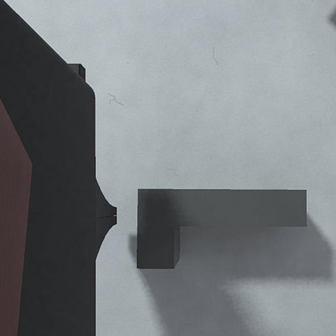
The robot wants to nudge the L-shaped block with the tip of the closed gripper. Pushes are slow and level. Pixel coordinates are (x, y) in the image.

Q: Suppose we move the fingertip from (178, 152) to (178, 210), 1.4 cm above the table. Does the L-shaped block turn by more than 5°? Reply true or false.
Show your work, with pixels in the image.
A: In the image, it goes mostly down.
The center of mass is at (208, 214).
The push's line passes left of the center of mass.
Pushing down, left of the center of mass, turns it counterclockwise.
Answer: true
